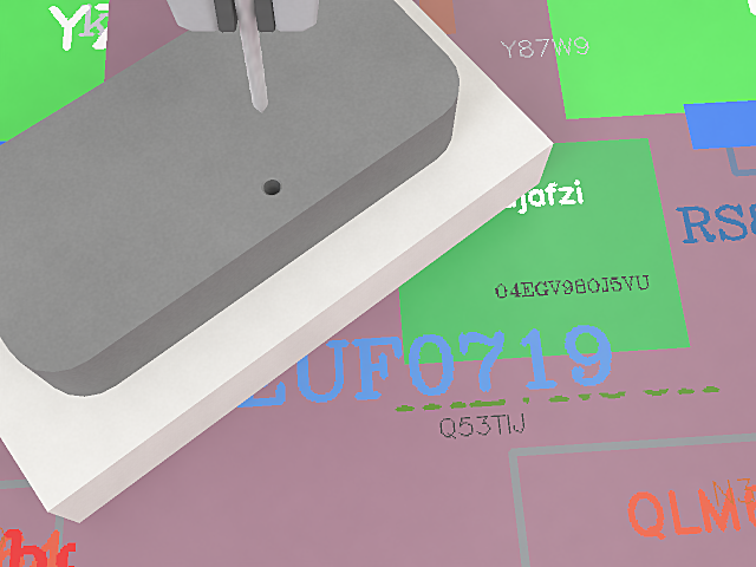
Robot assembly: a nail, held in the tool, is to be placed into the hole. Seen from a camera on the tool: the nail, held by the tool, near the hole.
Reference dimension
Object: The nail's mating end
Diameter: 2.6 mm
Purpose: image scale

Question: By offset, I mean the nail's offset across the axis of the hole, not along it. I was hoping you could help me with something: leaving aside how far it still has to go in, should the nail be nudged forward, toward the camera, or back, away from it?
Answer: forward
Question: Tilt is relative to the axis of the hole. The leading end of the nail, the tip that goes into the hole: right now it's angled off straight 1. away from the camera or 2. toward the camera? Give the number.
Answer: 1
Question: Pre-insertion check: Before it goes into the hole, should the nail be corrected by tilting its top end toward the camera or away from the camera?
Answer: Its top end should be tilted 10° away from the camera.
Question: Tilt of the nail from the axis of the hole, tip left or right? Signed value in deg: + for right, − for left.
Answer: -1
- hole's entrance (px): (271, 186)
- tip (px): (261, 111)
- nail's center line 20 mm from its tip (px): (253, 59)
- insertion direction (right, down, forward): [0.00, 0.37, 0.93]
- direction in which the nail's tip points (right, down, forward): [-0.07, 0.21, 0.98]
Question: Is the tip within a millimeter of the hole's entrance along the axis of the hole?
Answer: no
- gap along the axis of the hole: 18.6 mm
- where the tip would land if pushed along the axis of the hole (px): (273, 164)
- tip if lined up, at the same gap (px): (259, 135)
